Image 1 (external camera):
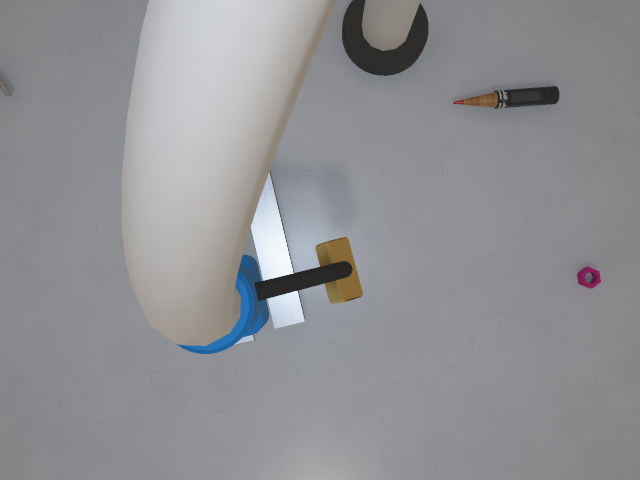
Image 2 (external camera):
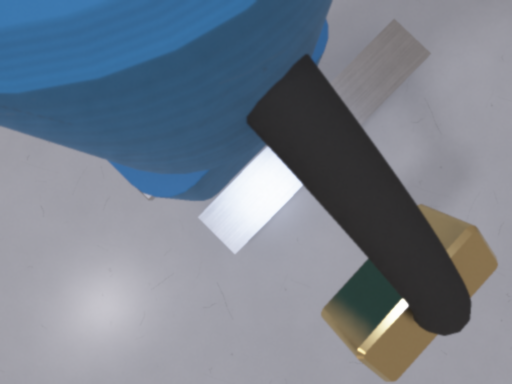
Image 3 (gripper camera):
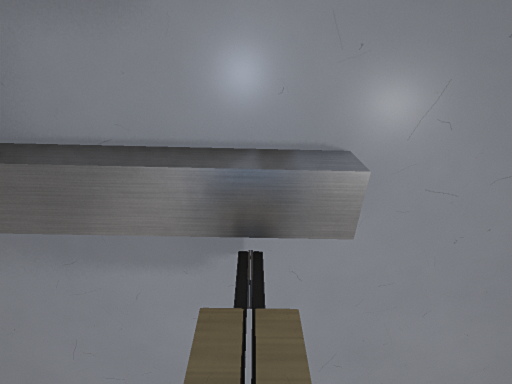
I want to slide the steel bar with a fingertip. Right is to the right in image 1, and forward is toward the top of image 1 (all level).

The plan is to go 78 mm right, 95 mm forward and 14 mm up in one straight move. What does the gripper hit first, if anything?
The steel bar
